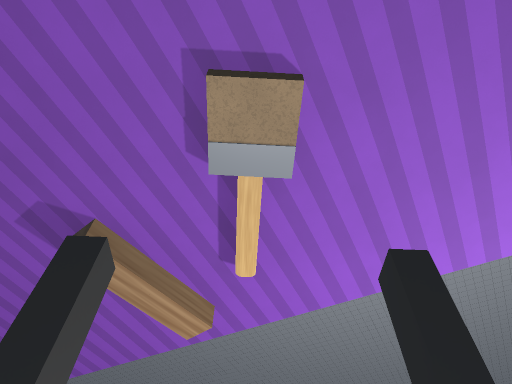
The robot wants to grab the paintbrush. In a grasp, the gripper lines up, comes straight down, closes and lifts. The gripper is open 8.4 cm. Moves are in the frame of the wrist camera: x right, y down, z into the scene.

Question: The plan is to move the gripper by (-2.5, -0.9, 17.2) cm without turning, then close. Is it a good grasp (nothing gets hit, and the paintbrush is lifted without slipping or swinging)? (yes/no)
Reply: yes
